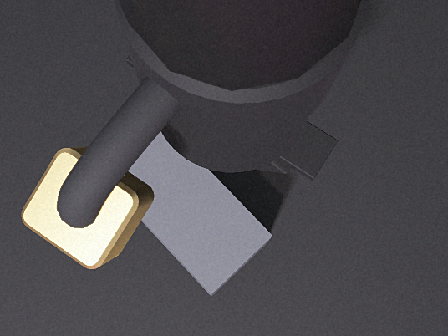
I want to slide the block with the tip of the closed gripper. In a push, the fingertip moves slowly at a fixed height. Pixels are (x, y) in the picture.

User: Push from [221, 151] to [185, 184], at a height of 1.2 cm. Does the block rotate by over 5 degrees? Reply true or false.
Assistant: true
